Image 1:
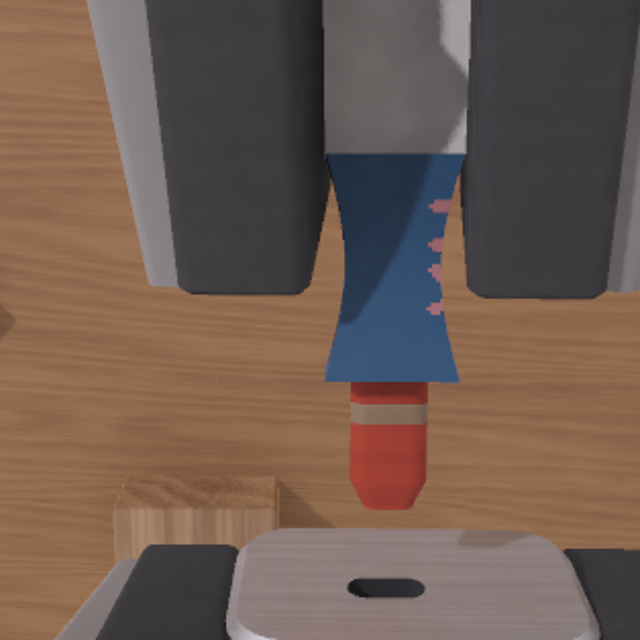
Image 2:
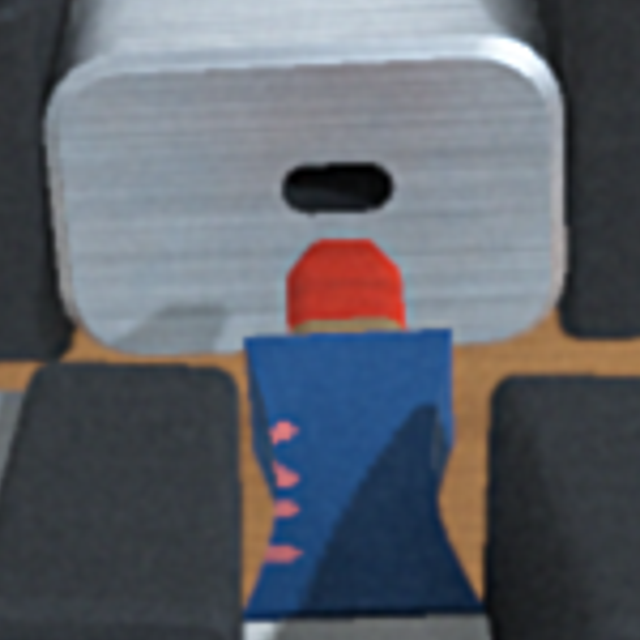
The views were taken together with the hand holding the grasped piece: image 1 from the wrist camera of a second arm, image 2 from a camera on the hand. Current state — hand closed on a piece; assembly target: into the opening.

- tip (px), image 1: (387, 506)
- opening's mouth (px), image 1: (386, 587)
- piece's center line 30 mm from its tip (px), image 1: (393, 86)
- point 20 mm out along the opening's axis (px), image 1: (393, 332)
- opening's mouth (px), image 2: (337, 188)
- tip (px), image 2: (342, 251)
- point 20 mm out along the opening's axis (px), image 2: (349, 405)
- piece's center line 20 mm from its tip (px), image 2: (360, 569)
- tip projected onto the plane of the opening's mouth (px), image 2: (338, 187)
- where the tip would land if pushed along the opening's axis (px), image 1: (385, 588)
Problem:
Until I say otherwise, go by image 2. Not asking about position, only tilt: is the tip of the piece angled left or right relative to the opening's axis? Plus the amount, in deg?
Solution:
0 degrees
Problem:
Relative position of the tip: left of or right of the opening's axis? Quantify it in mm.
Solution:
right, 0.1 mm
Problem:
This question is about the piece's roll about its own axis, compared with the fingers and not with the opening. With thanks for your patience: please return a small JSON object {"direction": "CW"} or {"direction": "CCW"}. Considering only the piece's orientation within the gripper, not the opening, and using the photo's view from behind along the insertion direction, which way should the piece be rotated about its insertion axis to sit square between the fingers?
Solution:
{"direction": "CW"}
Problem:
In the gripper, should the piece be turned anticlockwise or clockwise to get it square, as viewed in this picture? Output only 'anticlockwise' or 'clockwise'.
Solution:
clockwise
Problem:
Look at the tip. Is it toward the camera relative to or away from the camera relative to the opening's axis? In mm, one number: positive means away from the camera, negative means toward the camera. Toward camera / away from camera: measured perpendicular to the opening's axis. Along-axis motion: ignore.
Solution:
-0.1
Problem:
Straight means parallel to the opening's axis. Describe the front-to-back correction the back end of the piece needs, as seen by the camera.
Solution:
Leaning toward the camera
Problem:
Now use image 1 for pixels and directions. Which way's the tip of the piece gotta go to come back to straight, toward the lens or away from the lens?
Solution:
Away
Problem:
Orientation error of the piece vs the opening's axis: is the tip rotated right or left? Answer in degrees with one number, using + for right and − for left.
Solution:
1
